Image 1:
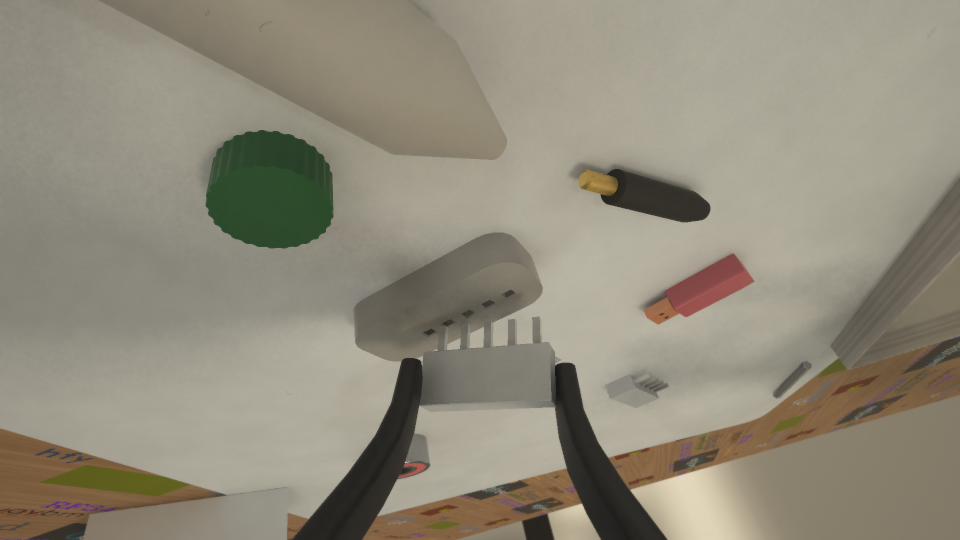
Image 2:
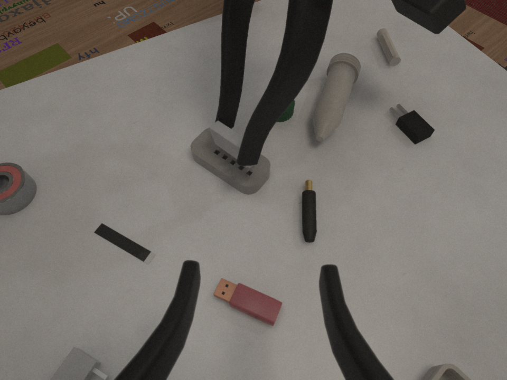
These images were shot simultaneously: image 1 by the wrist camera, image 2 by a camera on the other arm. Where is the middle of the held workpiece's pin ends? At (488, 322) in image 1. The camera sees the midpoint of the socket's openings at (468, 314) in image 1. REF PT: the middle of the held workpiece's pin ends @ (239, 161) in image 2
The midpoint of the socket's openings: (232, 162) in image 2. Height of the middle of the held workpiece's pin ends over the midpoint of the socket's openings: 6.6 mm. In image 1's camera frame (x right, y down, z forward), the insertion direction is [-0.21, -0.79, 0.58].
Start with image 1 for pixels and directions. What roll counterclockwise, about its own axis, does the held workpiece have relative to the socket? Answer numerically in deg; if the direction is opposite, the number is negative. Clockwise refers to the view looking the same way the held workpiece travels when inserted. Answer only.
-10.5

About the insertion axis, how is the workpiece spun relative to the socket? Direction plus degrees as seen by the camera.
CW 10.5°

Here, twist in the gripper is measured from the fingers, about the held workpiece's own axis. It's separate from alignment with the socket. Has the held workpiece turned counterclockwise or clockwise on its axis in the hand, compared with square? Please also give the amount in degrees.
counterclockwise, 18.3 deg

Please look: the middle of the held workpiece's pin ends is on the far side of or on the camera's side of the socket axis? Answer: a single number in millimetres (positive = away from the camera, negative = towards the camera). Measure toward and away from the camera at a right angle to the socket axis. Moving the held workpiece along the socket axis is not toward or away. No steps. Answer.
-3

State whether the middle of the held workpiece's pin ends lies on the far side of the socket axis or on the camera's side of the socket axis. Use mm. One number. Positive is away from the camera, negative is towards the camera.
-3

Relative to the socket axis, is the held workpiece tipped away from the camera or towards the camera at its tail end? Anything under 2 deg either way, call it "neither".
away

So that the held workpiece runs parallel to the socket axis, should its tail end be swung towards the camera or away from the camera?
towards

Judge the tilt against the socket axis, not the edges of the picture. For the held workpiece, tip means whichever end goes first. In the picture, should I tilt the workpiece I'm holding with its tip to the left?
Yes

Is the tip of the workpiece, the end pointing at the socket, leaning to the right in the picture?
Yes
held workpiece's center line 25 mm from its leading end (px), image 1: (486, 399)
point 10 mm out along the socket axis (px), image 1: (473, 340)
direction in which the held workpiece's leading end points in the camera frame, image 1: [0.03, -0.88, 0.48]
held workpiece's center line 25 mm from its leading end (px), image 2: (231, 136)
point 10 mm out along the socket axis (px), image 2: (232, 154)
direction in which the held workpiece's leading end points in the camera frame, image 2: [0.21, 0.63, 0.75]
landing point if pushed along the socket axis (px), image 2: (239, 166)
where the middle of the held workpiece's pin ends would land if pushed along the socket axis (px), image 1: (484, 306)

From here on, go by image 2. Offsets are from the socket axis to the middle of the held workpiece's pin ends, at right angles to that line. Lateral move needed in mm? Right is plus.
-5 mm

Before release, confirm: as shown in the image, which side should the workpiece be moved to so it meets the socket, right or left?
Left

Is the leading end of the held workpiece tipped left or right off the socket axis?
right
